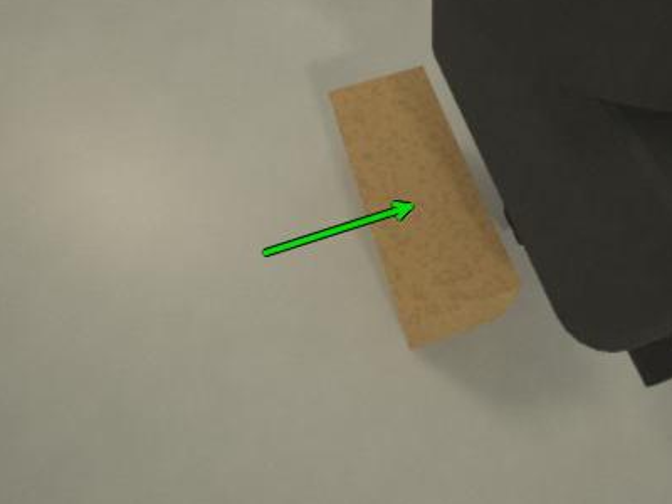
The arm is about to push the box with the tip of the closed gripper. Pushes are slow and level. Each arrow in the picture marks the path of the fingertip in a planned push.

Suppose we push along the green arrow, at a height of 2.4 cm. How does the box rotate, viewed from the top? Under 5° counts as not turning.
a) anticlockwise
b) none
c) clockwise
b
